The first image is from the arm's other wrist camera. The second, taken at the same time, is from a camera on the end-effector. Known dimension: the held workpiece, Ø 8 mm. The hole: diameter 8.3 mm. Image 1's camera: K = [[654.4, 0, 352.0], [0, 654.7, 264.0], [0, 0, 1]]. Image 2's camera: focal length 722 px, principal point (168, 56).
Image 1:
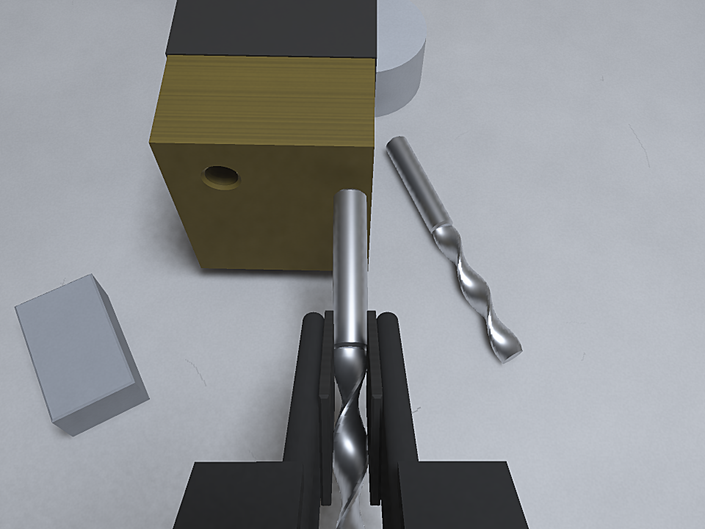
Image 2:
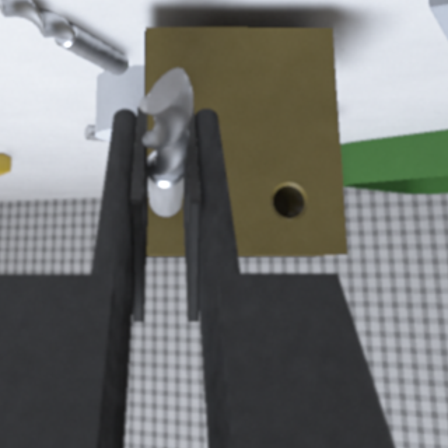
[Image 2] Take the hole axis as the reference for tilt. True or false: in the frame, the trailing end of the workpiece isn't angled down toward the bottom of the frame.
True
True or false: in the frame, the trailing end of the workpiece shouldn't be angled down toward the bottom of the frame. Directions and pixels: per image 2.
False
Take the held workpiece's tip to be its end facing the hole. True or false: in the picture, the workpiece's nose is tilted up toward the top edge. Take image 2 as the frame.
False
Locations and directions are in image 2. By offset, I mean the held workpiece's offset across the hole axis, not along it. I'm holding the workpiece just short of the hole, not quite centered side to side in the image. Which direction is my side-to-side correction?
Rightward.
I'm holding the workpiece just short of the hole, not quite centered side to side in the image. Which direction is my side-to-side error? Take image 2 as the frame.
Leftward.
